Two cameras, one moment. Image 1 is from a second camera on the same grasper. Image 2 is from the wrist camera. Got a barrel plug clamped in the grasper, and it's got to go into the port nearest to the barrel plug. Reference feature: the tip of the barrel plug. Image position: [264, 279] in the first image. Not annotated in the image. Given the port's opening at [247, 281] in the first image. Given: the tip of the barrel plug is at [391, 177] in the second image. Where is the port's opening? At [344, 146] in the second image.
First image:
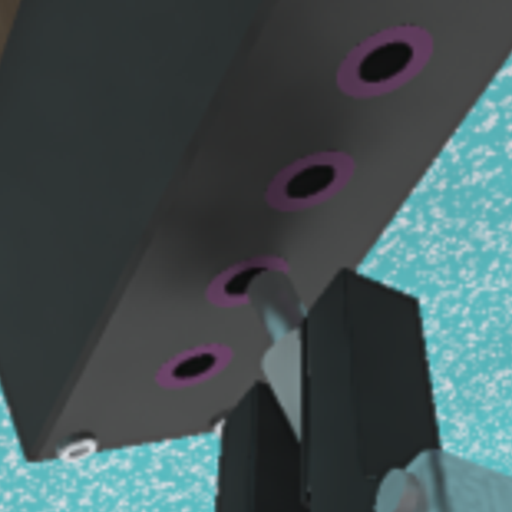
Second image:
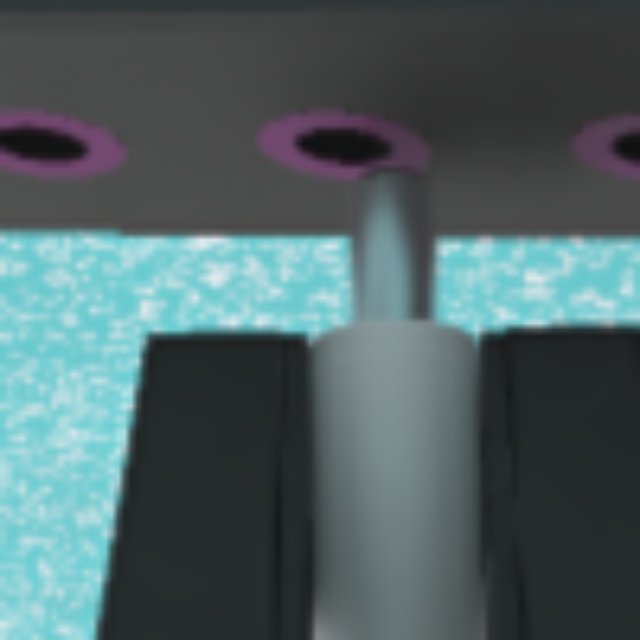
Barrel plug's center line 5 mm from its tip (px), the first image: [280, 311]

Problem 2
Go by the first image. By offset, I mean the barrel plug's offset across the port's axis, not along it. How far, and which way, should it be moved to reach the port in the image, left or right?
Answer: 2 mm left
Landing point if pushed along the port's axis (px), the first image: [258, 266]
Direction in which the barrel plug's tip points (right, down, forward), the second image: [-0.02, -0.95, 0.32]

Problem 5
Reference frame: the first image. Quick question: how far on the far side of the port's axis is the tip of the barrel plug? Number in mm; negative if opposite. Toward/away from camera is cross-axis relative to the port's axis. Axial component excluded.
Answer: -2

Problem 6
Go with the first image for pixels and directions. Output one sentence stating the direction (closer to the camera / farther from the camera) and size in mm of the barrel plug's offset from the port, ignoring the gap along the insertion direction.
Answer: The barrel plug is 2 mm closer to the camera.
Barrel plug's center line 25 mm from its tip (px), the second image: [398, 570]
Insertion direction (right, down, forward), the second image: [0.08, -0.95, 0.31]
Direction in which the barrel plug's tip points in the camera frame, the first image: [-0.42, -0.77, 0.48]
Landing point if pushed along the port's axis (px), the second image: [393, 147]
